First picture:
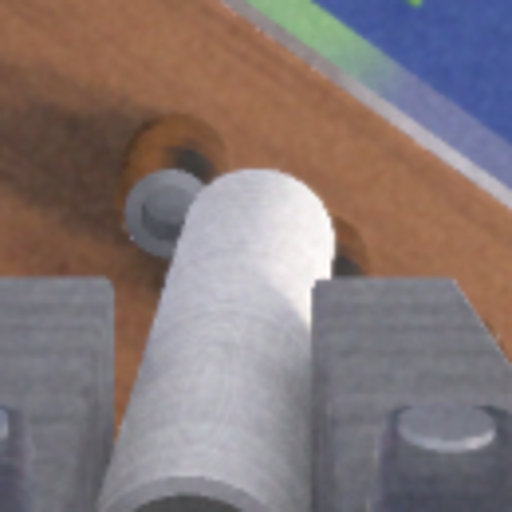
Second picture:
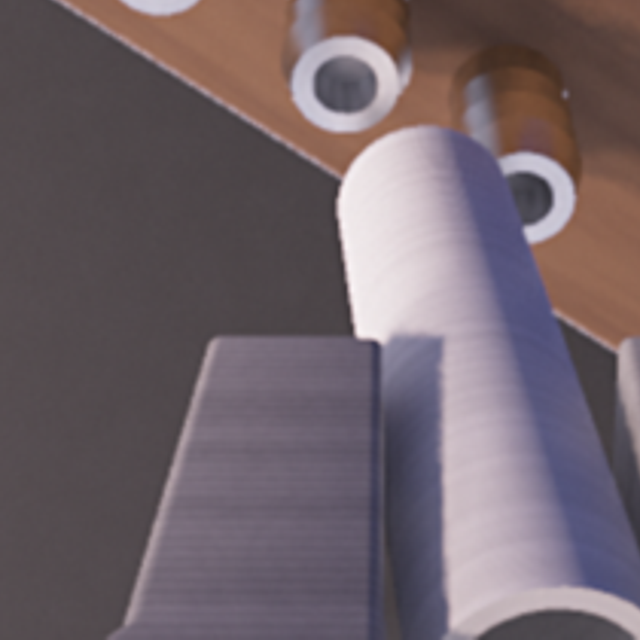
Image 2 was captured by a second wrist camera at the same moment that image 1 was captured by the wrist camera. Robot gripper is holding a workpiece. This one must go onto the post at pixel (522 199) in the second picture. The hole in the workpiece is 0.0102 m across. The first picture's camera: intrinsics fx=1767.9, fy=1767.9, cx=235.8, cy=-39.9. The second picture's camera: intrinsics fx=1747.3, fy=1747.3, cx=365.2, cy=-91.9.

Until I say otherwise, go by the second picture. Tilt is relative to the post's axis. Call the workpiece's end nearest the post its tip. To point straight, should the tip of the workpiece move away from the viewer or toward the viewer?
toward
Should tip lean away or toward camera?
toward
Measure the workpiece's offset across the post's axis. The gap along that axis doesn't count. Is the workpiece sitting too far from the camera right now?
No
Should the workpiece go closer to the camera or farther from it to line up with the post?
Farther
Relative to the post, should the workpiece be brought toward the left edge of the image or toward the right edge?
It should be brought toward the right edge.
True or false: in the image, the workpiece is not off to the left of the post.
False
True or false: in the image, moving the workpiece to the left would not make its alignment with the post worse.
False
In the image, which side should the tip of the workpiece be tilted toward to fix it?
Right
